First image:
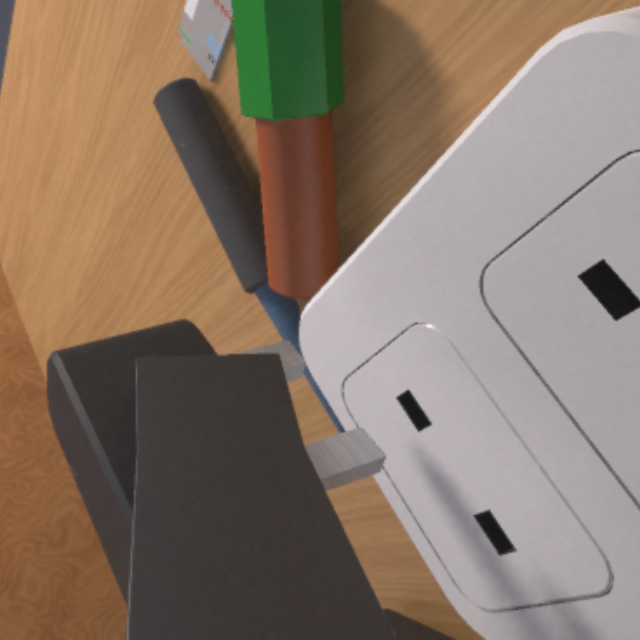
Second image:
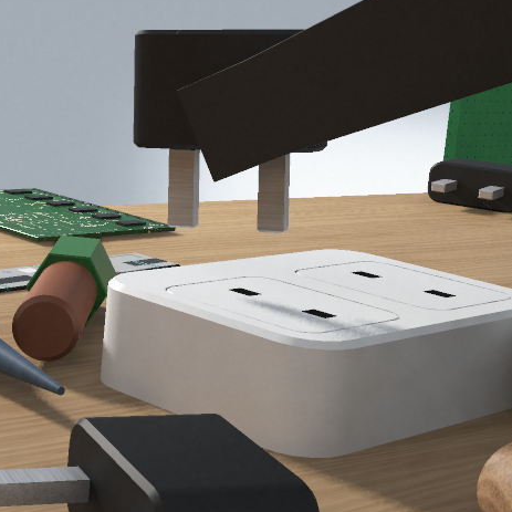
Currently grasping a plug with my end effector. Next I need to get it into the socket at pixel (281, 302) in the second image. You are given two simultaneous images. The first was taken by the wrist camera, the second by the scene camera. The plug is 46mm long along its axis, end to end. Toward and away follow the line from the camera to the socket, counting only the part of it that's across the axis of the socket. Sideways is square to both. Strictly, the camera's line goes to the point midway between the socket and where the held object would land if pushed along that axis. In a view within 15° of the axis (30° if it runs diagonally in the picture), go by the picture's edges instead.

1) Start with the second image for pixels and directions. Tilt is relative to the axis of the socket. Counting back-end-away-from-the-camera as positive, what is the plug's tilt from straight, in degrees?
4 degrees
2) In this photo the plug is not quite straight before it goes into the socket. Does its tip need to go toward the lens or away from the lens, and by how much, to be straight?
Away from the lens, 4°
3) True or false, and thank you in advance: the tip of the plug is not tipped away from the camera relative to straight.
True
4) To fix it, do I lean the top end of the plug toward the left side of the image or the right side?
Right side
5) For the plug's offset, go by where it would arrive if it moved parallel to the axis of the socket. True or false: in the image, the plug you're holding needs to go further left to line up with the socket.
False
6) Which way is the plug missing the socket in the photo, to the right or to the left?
It's missing it to the left.
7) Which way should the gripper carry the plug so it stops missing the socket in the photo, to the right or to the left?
It should carry it to the right.
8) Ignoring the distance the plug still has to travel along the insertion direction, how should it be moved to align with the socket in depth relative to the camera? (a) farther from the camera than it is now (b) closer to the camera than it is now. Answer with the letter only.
b
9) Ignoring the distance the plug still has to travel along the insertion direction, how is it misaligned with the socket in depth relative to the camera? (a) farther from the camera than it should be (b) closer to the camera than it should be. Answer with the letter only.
a
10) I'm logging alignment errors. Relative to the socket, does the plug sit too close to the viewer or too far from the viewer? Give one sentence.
It sits too far from the viewer.
